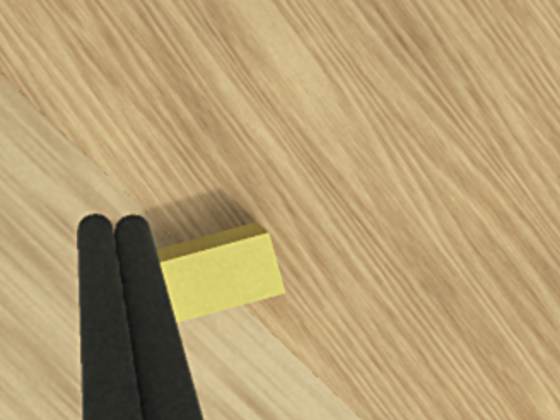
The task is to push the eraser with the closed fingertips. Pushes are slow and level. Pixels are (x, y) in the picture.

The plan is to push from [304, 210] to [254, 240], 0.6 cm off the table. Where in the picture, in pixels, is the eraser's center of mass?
[197, 276]

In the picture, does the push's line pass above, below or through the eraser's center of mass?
Through it

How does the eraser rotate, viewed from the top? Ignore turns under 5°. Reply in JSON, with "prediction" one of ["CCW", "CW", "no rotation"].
{"prediction": "no rotation"}
